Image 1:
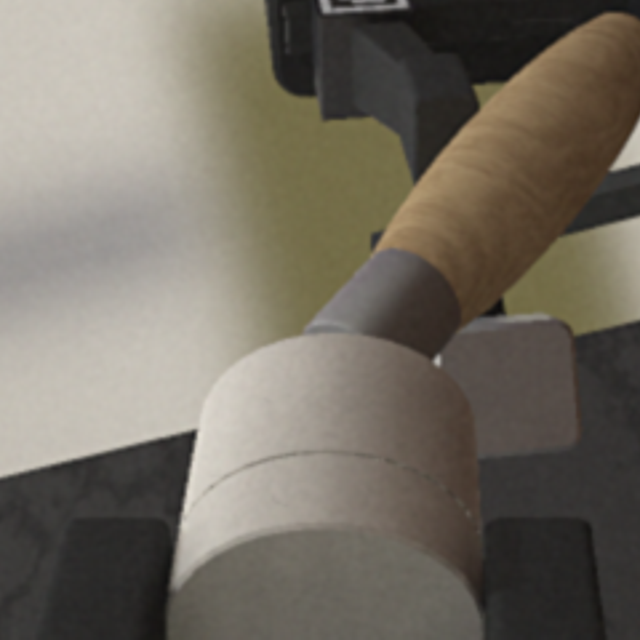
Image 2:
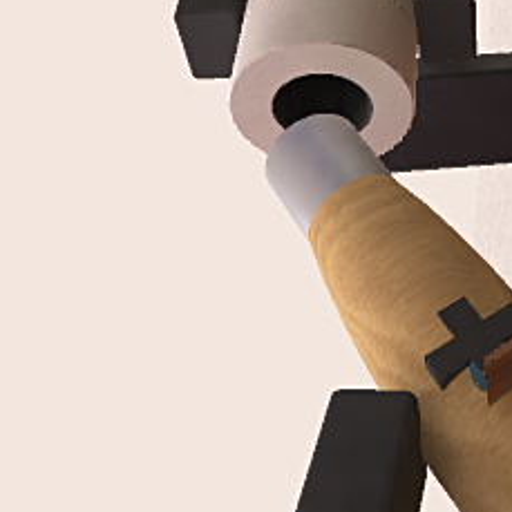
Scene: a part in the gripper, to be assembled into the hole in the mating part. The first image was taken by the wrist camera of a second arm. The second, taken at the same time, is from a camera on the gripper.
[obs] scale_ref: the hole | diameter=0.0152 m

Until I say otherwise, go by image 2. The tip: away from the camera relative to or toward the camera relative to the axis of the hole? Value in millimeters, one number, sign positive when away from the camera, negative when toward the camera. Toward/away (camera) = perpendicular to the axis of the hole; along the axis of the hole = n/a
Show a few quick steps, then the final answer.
Tip at [309, 151], hole at [322, 108]
Gap along the axis ≈ 14.7 mm
Pushed straight in, it lands at [318, 83]
Its miss has a component of 24.5 px toward the camera
Scale that way ≈ 4.28 px/mm
Offset = 24.5 / 4.28 = 5.7 mm
Answer: -5.7

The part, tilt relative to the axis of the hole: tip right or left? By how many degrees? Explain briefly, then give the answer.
Tip at [309, 151]
50 mm back along its center line: [485, 391]
If it were straight, that would be at [268, 469]
The difference has a component of 208.4 px right
At about 8.32 px/mm, that's 208.4 / 8.32 = 25.0 mm
Its back end leans asin(25.0 / 50) = 30° that way, so its tip points left
Answer: left, 30 degrees
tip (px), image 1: [347, 371]
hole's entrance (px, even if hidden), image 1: [338, 432]
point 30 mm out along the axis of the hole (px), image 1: [350, 250]
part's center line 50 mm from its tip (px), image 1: [531, 158]
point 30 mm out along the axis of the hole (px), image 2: [304, 257]
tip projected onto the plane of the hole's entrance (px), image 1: [341, 469]
